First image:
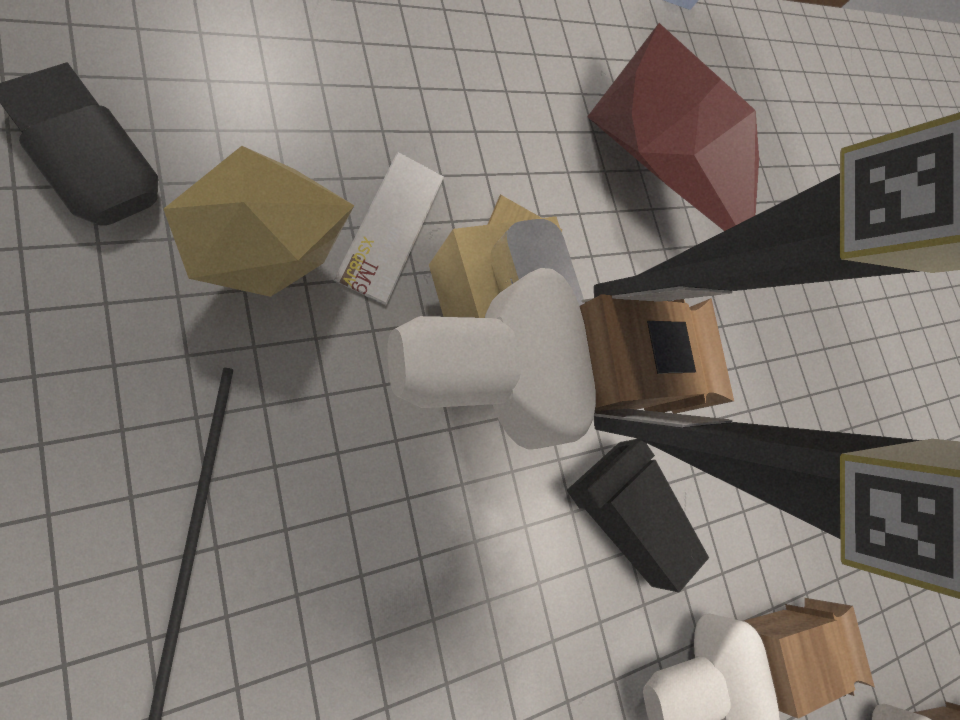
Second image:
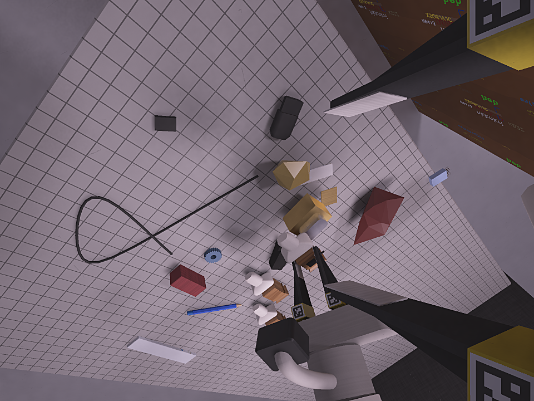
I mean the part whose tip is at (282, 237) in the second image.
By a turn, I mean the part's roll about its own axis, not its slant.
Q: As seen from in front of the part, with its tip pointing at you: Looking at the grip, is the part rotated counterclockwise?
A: Yes
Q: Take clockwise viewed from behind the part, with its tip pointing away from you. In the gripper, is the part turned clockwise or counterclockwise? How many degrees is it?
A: 14.1 deg clockwise
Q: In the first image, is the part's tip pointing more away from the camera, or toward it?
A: Toward
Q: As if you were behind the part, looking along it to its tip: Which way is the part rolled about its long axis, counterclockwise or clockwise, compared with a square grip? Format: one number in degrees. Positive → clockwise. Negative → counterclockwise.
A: 14.1
